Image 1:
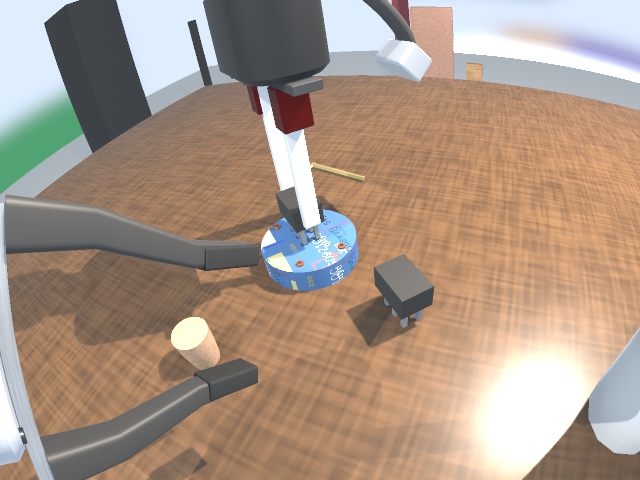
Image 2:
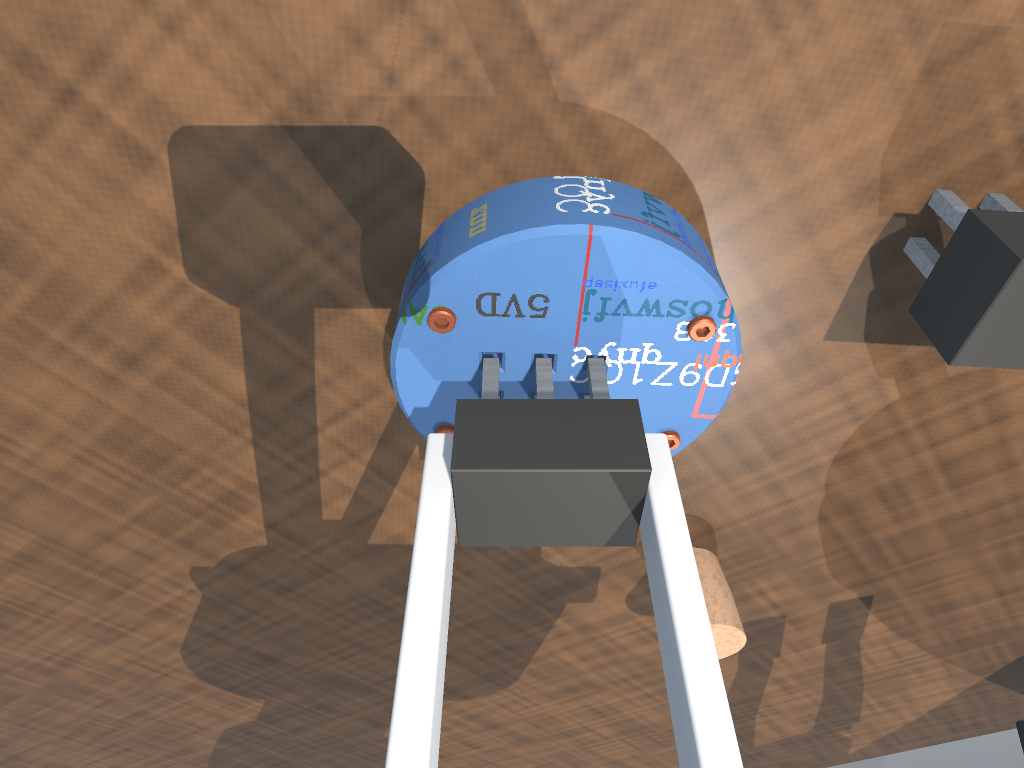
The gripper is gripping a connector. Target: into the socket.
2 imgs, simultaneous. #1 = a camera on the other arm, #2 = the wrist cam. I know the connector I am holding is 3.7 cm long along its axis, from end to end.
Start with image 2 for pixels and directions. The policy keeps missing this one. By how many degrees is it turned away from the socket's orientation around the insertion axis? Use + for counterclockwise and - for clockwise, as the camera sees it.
2°
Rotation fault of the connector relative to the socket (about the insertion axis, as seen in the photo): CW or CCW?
CCW
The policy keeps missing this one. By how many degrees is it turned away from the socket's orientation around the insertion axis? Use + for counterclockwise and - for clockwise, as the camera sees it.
2°
